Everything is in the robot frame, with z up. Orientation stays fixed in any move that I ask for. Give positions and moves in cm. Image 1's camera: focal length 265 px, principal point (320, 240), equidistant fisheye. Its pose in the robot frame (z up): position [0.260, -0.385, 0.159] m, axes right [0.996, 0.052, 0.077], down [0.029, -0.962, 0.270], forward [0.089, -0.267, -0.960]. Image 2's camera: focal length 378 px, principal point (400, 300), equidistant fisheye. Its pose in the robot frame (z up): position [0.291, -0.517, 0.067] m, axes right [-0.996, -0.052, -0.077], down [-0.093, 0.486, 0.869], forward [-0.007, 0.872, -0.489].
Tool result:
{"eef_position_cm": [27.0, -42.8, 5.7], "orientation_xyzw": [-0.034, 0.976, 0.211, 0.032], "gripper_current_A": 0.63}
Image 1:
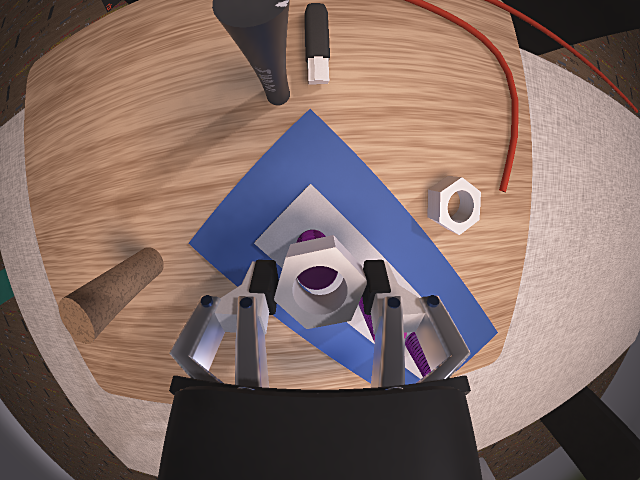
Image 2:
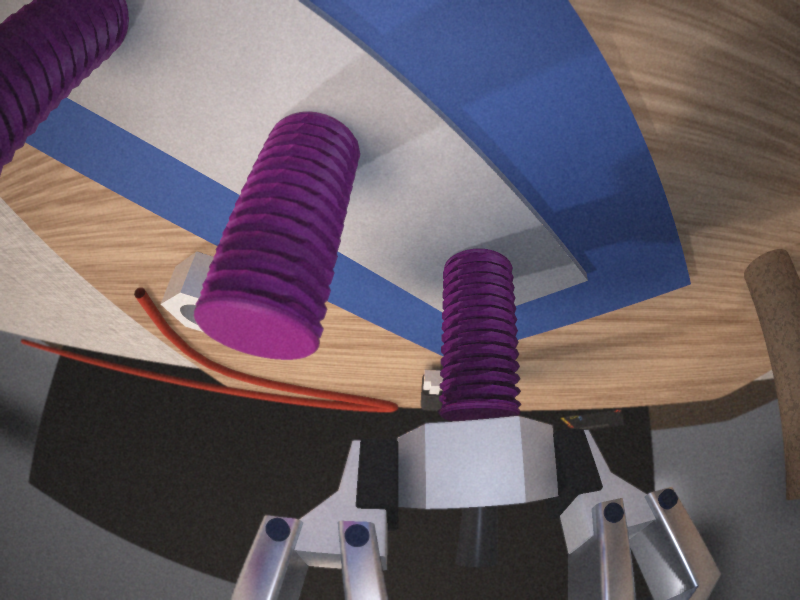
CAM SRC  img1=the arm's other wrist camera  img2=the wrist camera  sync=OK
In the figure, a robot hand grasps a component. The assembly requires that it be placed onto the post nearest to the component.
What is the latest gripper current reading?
0.63 A
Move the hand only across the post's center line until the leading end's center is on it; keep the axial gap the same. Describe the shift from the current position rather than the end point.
[-0.1, -0.1, 0.0]
